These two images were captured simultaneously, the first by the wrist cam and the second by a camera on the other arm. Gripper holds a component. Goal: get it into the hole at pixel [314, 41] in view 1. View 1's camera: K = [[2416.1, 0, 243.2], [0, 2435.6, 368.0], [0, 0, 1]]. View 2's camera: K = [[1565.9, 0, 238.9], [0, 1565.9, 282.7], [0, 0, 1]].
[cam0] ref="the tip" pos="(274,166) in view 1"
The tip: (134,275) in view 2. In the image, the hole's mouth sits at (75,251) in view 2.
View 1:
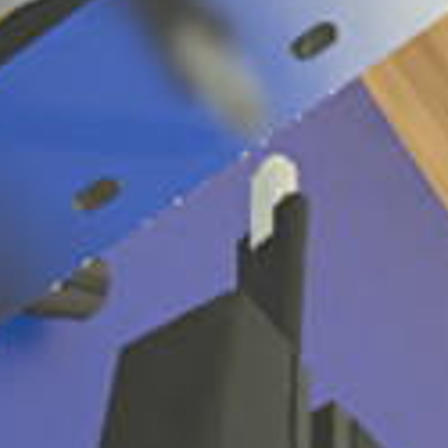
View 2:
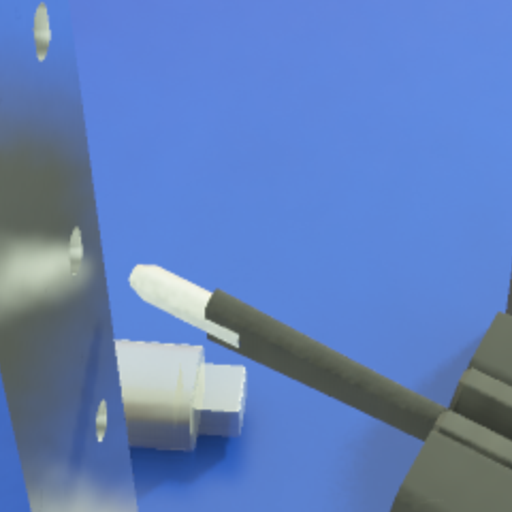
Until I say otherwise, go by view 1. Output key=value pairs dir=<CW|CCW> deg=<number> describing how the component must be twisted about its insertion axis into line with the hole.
dir=CW deg=16.7

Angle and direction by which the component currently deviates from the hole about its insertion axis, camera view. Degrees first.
16.7° counterclockwise

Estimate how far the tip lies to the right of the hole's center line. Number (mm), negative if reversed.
-6

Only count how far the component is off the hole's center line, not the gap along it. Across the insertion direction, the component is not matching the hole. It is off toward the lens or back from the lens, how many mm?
Back from the lens, 8 mm.

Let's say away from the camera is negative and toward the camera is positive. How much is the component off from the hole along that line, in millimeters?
-8 mm

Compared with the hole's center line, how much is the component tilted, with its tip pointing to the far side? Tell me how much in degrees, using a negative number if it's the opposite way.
11.7

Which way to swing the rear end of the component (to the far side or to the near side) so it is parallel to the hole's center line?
far side
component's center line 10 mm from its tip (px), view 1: (272,249)
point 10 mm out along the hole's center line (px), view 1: (353,131)
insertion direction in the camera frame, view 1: [-0.26, -0.72, 0.64]
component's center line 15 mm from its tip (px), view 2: (299,357)
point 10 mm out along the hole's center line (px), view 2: (206,270)
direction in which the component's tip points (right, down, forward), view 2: [-0.88, -0.43, 0.22]
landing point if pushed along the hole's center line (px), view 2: (108,271)
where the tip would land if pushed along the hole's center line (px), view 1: (266,146)

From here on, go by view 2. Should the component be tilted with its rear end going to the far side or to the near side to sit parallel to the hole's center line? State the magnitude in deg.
3.0 deg to the far side
